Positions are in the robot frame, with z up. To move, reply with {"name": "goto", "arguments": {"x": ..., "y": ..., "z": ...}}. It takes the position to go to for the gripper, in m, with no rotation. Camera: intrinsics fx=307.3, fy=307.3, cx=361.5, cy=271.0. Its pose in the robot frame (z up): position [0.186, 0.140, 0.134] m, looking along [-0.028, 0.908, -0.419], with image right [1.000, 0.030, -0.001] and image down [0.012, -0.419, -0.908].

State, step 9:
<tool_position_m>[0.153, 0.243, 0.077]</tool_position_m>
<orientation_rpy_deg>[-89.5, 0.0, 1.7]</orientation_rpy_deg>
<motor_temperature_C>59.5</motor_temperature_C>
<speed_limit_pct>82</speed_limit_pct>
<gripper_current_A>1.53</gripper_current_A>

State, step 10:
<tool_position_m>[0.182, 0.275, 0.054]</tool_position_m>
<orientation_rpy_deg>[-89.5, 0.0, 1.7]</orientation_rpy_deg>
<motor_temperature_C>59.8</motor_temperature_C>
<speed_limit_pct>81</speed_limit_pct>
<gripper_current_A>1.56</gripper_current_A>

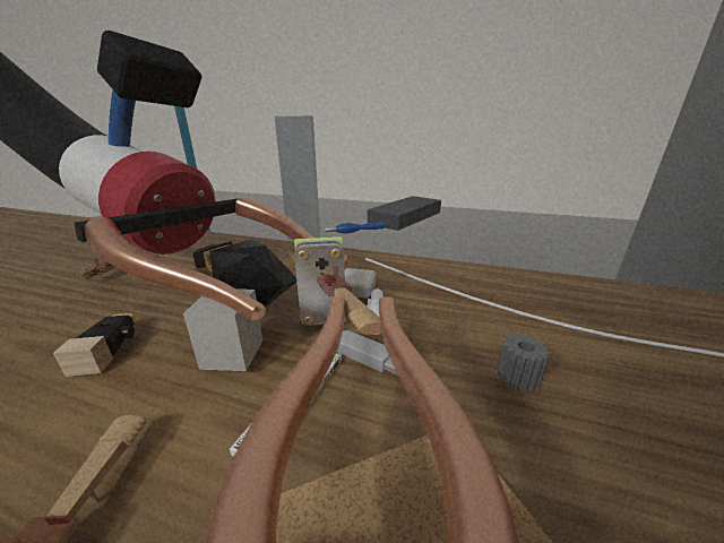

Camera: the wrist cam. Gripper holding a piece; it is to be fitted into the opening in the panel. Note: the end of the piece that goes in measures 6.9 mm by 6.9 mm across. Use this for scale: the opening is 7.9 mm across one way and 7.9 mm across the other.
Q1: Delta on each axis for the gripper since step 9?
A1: [0.029, 0.032, -0.023]
